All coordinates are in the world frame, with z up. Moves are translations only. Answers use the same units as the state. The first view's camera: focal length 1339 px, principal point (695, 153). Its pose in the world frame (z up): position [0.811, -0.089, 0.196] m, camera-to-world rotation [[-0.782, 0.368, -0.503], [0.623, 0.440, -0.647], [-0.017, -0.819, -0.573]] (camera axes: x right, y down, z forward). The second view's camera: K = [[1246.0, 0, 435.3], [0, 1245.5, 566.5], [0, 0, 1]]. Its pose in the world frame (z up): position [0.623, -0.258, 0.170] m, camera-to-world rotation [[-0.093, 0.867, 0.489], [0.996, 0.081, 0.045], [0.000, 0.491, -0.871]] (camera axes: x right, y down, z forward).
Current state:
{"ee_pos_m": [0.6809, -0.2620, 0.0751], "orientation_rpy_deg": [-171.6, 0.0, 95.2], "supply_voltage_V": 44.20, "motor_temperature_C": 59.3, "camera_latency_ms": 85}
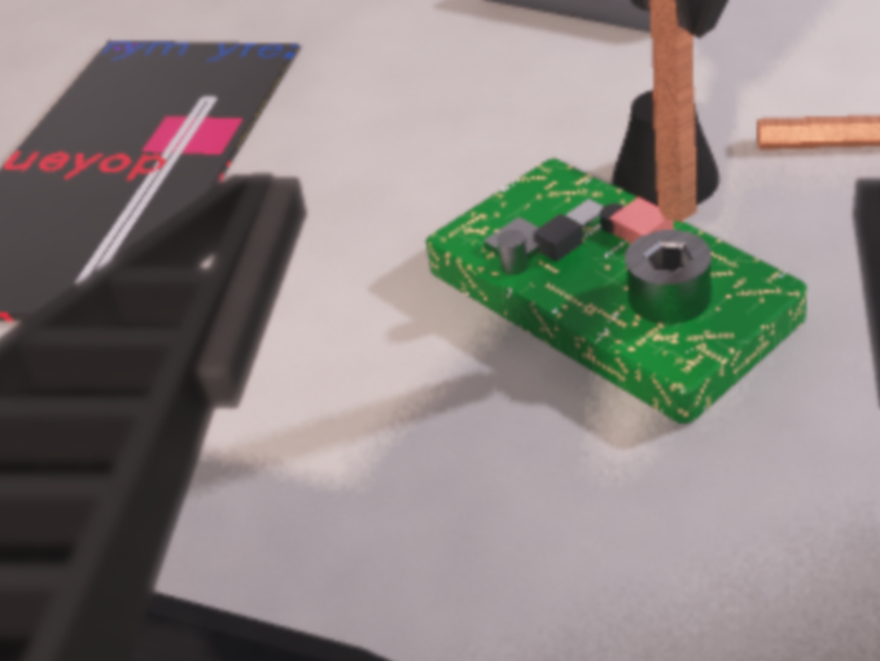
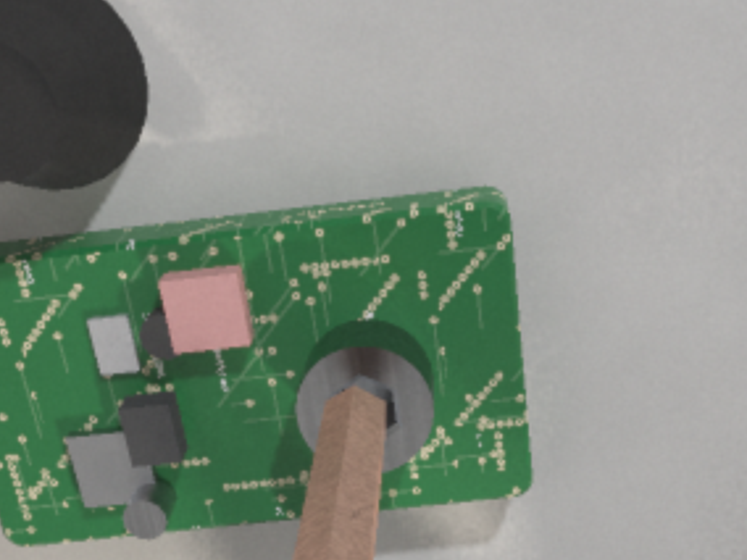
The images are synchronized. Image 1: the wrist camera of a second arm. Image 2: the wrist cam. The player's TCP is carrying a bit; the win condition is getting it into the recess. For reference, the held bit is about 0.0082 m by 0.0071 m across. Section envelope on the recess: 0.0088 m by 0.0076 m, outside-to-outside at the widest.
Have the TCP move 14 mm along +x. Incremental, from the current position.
[0.0140, 0.0000, 0.0000]
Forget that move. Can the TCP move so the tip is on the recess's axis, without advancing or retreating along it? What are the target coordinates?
[0.6842, -0.2612, 0.0751]
